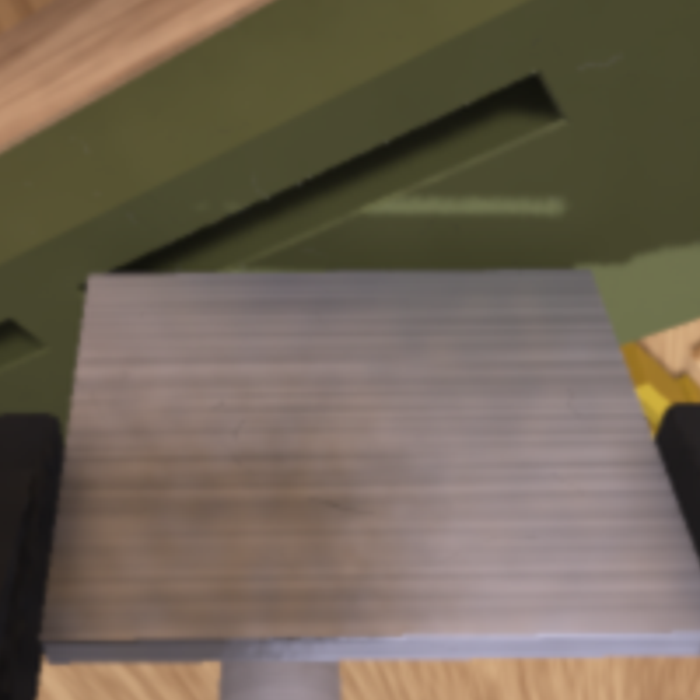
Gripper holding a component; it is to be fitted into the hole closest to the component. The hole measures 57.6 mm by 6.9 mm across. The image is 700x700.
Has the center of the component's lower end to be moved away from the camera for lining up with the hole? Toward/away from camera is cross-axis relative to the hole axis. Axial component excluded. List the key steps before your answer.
Leading end at [338, 284], hole at [298, 213]
Gap along the axis ≈ 3.6 mm
Pushed straight in, it lands at [336, 260]
Its miss has a component of 49.4 px away from the camera
Scale that way ≈ 6.17 px/mm
Offset = 49.4 / 6.17 = 8.0 mm
So: no

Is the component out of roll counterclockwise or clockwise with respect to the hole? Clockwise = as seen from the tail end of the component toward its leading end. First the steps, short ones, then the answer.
Across its leading end, its midline runs from [91, 287] to [585, 281]
Matched to the hole, that would run from [142, 368] to [576, 182]
So it's rolled about 34° clockwise
So: clockwise

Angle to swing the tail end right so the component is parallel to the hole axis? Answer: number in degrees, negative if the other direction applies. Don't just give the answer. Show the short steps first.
Leading end at [338, 284]
30 mm back along its center line: [367, 538]
If it were straight, that would be at [359, 538]
The difference has a component of 8.0 px right
At about 11.26 px/mm, that's 8.0 / 11.26 = 0.7 mm
Its tail end leans asin(0.7 / 30) = 1° that way, so its leading end points left
So: -1
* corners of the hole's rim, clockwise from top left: [75, 289], [537, 75], [563, 121], [112, 320]
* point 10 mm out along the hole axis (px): [301, 282]
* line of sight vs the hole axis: 45°
